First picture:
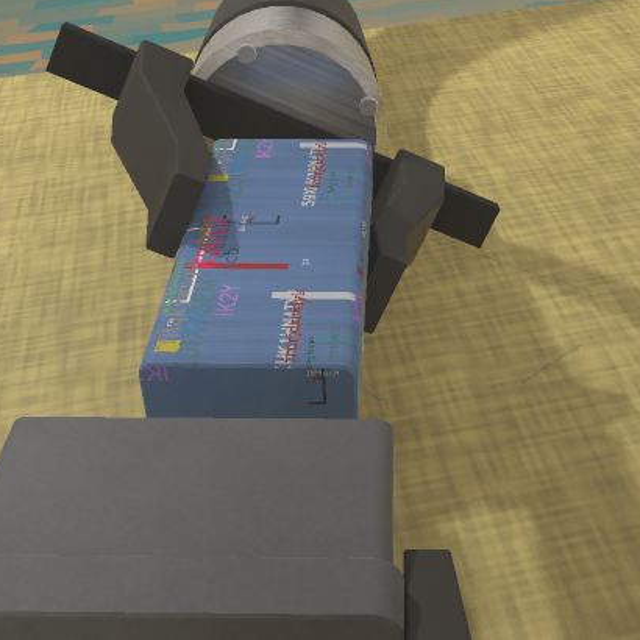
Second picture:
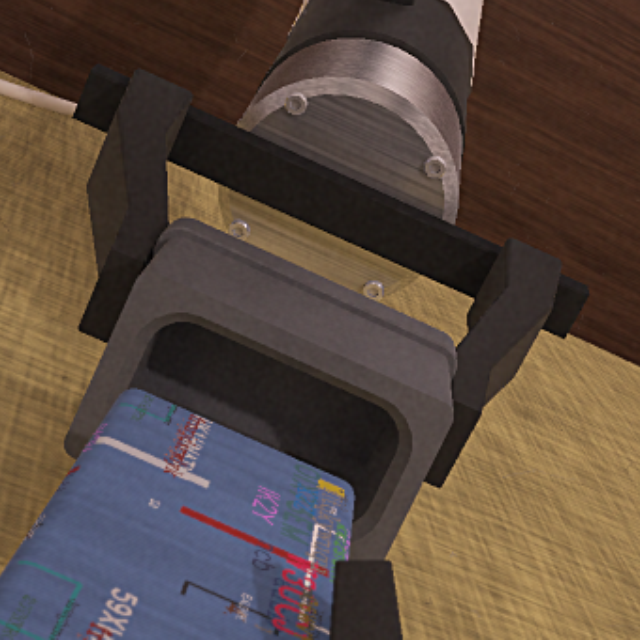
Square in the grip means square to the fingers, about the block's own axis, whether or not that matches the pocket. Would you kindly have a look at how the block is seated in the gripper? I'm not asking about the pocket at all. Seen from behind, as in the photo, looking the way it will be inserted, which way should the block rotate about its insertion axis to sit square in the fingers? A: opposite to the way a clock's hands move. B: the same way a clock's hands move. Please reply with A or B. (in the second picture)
A
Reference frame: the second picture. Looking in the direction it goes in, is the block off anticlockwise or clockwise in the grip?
clockwise
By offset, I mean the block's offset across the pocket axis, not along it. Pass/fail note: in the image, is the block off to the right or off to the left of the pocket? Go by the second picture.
Off to the left
